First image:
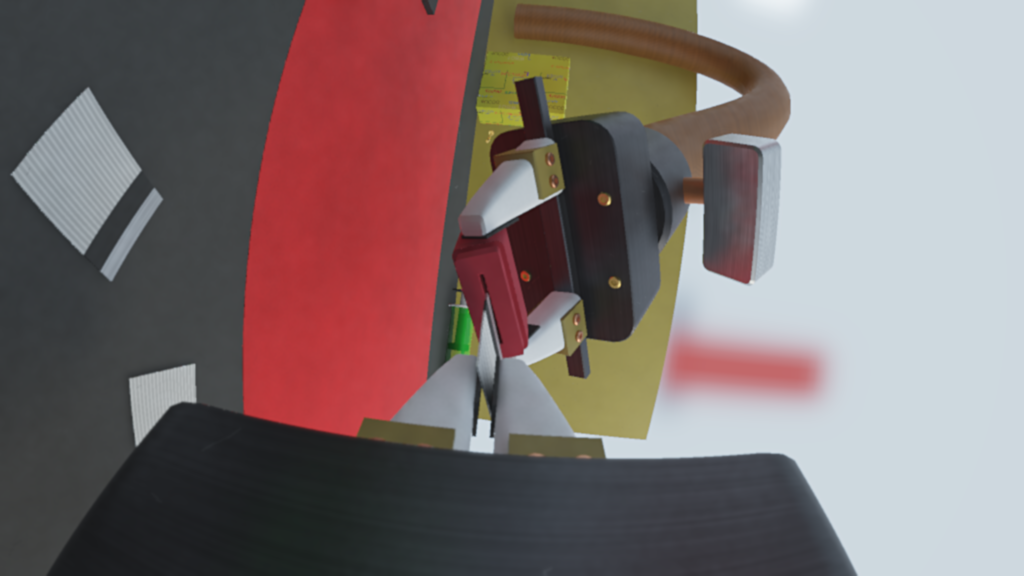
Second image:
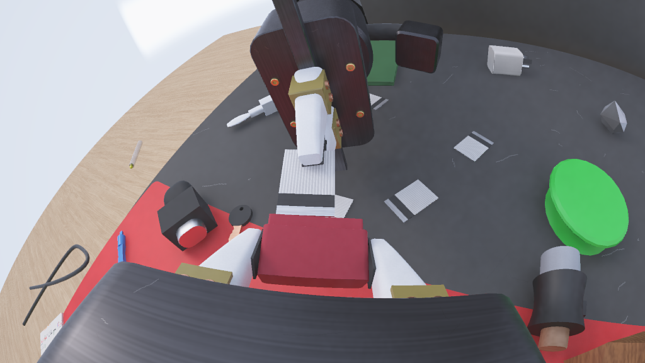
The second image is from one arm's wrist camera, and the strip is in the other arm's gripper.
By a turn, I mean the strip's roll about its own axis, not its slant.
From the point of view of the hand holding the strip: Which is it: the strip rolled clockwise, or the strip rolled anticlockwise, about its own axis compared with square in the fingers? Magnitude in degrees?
15.0° anticlockwise
